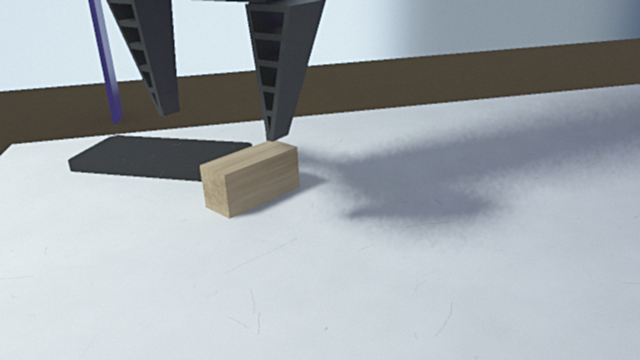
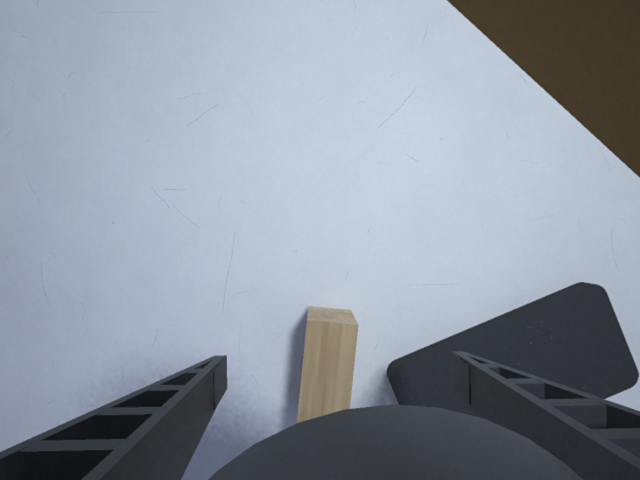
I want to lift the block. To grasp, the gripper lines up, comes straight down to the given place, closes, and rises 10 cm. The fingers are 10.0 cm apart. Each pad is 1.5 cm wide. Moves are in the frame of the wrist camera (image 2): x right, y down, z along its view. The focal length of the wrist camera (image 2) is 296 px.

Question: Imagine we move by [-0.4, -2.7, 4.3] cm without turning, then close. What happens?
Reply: The fingers miss it, and close on air.
